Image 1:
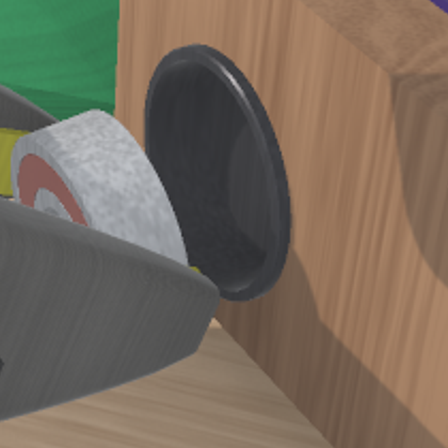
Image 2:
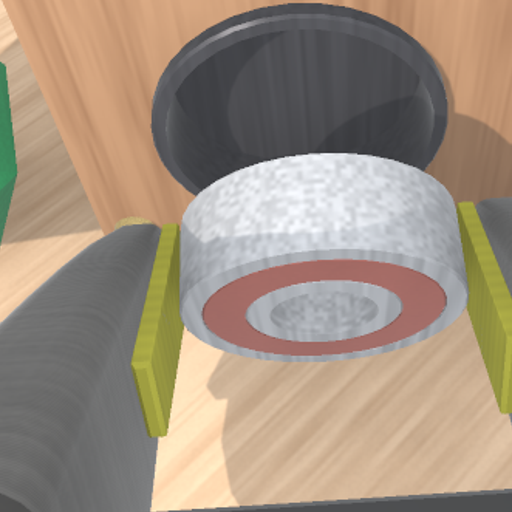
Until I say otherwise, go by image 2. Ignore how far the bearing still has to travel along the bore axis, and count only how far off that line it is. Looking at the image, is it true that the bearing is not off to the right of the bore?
No

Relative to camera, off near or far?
Far

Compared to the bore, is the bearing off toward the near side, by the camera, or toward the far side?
Toward the far side, 3.1 mm.

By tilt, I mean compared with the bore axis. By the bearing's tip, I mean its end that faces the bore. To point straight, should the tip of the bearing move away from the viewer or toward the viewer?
away

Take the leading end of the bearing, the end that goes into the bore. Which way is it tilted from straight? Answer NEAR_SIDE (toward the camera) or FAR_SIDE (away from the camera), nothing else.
NEAR_SIDE
